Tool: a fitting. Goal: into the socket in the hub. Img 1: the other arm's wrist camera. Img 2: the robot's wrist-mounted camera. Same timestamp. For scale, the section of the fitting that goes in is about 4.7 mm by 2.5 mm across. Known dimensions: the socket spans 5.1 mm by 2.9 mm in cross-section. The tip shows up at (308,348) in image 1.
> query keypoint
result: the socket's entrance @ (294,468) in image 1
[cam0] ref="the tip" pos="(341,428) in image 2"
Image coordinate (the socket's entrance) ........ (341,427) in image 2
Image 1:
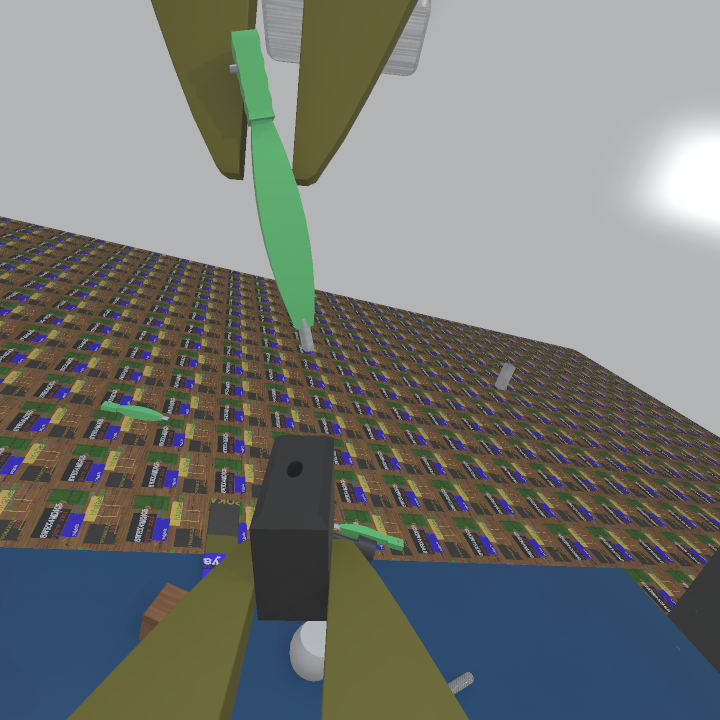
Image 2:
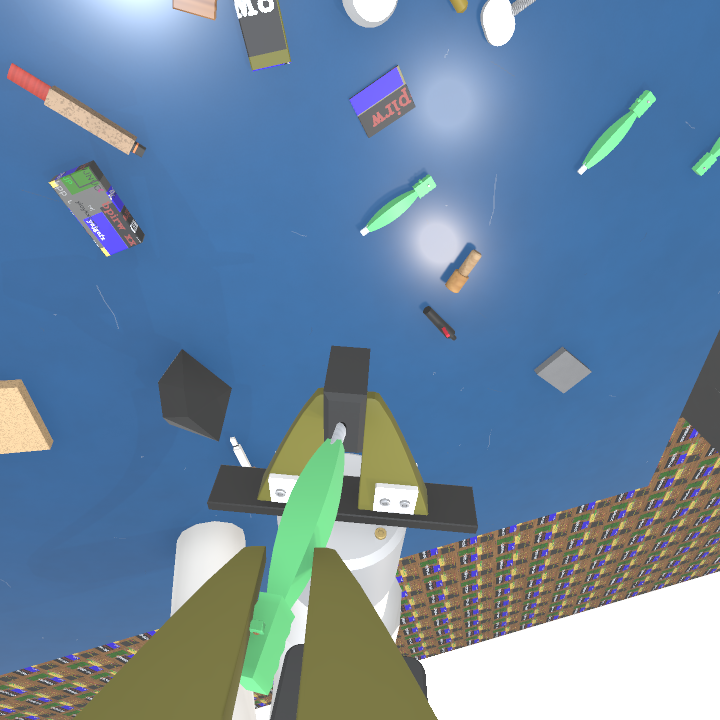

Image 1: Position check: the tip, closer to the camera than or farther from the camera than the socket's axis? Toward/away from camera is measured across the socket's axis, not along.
Farther

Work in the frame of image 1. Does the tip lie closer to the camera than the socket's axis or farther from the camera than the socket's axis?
Farther

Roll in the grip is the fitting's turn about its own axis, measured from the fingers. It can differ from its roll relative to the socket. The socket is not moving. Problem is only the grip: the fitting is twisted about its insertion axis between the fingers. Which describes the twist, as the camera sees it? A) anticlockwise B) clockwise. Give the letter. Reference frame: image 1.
A

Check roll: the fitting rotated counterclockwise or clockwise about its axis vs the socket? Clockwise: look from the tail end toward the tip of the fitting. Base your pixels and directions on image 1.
Counterclockwise

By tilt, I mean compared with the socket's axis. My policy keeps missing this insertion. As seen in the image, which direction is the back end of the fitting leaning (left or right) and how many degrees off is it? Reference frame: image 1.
Left, 10 degrees

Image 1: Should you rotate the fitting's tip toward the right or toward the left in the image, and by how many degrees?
Toward the left, 10°

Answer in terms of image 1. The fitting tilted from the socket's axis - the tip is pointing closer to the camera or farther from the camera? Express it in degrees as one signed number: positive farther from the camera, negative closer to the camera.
-2

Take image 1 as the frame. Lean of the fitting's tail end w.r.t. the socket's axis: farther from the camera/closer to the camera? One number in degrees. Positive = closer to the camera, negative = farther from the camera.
-2

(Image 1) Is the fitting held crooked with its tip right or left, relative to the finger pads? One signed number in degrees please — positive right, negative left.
+14

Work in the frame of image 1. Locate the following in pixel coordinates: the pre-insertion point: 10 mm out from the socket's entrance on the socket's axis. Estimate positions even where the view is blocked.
(292,423)

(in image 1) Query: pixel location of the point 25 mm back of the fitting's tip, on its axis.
(283,230)

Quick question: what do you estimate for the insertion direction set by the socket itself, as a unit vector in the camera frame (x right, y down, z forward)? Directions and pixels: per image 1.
[-0.02, 0.92, 0.39]

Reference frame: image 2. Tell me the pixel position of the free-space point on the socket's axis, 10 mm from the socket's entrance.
(338,453)

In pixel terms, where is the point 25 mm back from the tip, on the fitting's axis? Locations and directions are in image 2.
(310,513)

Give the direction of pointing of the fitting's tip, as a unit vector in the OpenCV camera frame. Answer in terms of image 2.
[0.25, -0.63, 0.74]

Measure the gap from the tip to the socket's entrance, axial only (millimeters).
17.1

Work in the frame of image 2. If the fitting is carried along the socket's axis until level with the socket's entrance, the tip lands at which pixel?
(347,382)

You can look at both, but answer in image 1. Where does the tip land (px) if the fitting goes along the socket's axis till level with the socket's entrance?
(309,416)
